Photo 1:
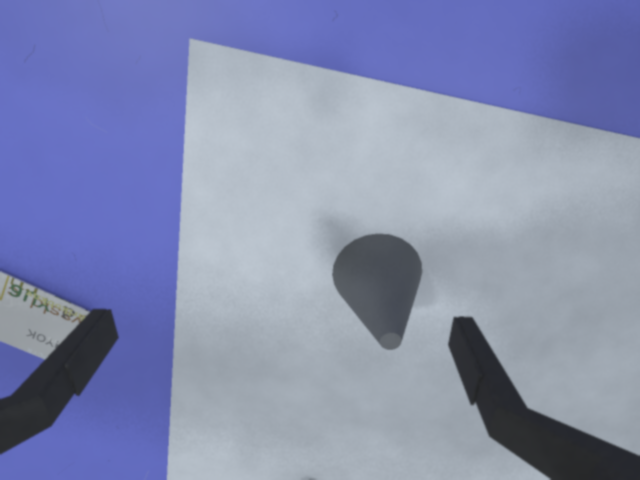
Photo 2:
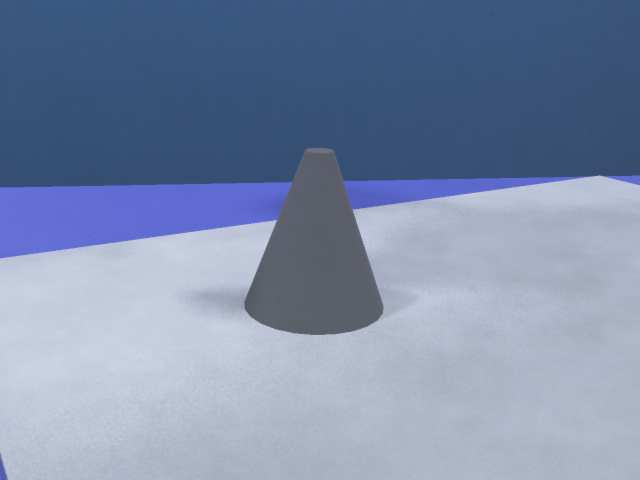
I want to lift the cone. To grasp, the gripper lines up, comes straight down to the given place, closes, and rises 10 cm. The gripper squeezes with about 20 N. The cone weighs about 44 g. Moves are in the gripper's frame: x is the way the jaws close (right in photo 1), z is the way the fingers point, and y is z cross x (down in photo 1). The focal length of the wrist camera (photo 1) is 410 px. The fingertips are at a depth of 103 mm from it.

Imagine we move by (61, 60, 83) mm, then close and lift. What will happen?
It's held firmly, and lifts cleanly.
